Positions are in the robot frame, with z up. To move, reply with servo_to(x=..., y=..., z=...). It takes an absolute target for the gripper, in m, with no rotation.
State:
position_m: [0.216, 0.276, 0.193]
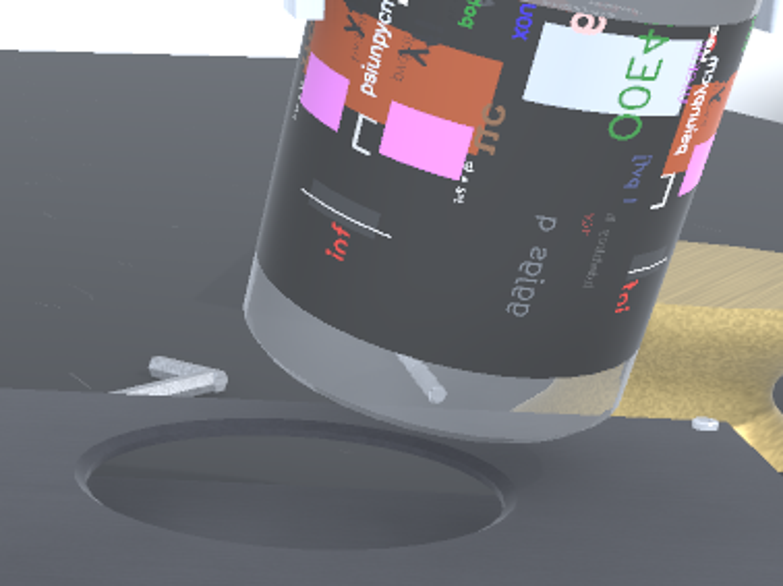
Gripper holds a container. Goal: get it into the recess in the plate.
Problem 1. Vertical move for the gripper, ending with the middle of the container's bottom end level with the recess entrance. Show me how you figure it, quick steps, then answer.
Now at [0.216, 0.276, 0.193]
Move by [0.000, 0.000, -0.018]
x: 0.216 + 0.000 = 0.216
y: 0.276 + 0.000 = 0.276
z: 0.193 - 0.018 = 0.175
So: servo_to(x=0.216, y=0.276, z=0.175)
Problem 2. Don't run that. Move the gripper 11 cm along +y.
servo_to(x=0.216, y=0.386, z=0.193)
